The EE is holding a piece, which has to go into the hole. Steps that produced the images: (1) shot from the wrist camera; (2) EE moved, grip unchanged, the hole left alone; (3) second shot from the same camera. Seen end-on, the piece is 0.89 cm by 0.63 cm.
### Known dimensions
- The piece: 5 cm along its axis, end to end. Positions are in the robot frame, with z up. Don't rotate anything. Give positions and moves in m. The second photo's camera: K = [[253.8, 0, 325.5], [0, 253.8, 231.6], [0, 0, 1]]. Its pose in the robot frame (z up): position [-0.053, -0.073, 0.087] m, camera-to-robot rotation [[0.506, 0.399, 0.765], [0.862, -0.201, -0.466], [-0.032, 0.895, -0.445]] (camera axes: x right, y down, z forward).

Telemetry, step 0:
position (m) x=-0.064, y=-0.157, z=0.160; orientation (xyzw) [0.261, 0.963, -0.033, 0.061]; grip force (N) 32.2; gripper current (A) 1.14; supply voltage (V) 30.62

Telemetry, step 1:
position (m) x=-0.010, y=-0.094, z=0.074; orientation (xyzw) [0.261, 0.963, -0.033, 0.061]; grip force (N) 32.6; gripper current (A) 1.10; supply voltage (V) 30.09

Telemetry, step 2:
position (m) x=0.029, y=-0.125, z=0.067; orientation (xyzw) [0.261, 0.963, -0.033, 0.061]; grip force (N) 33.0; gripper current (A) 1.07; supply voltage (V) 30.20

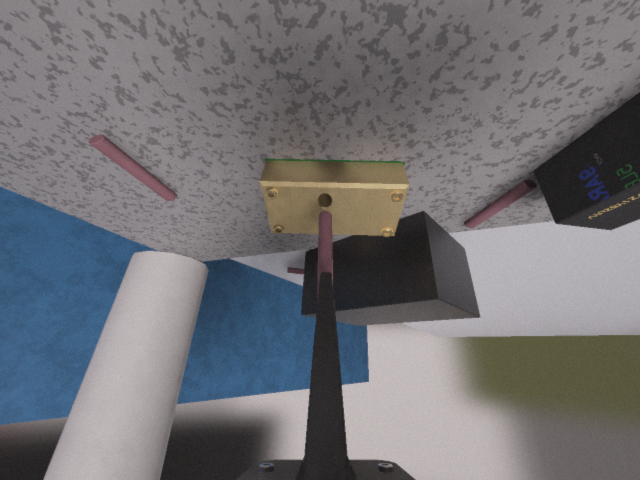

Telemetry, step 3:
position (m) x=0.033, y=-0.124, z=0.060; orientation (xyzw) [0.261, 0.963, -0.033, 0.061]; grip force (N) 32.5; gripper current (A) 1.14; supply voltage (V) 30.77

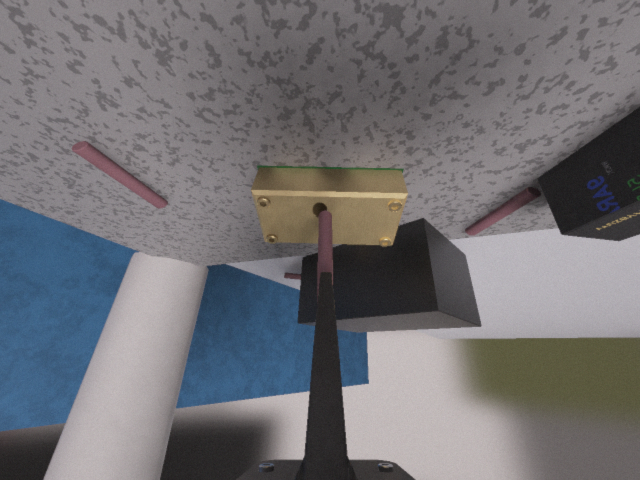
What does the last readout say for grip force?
32.5 N
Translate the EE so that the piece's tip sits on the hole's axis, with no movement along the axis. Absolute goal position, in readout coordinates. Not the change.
x=0.032, y=-0.126, z=0.060
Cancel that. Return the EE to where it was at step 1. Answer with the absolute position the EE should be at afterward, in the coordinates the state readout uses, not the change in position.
x=-0.010, y=-0.094, z=0.074
